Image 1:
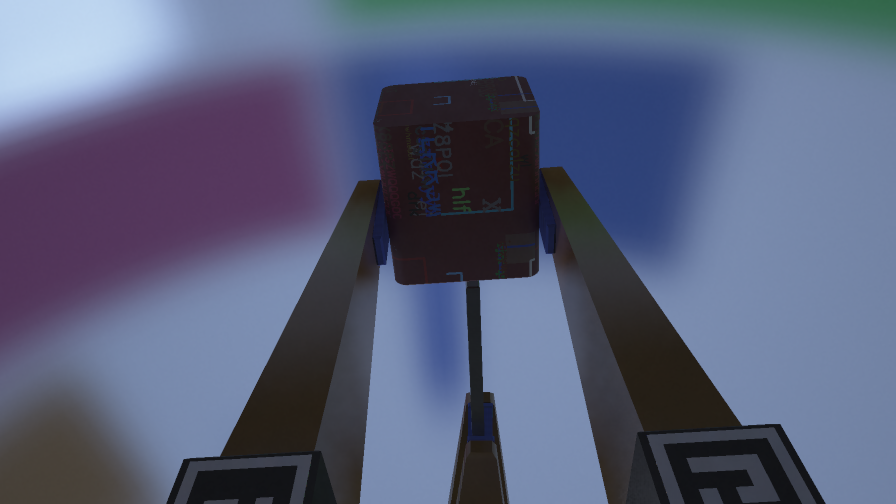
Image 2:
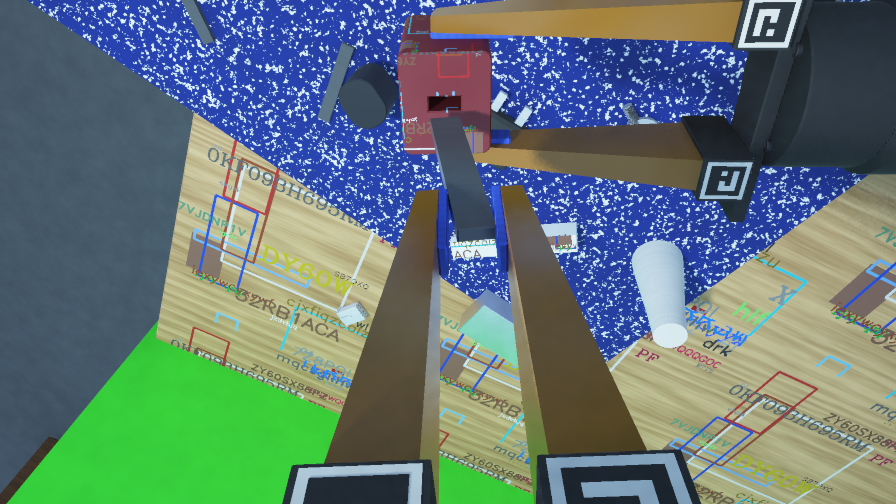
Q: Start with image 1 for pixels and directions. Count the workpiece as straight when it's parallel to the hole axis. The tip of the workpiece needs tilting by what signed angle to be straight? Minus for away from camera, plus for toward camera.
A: +7°
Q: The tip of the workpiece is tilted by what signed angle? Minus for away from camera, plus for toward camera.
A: -7°
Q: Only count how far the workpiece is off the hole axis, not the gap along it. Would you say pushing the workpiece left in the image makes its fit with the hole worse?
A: No
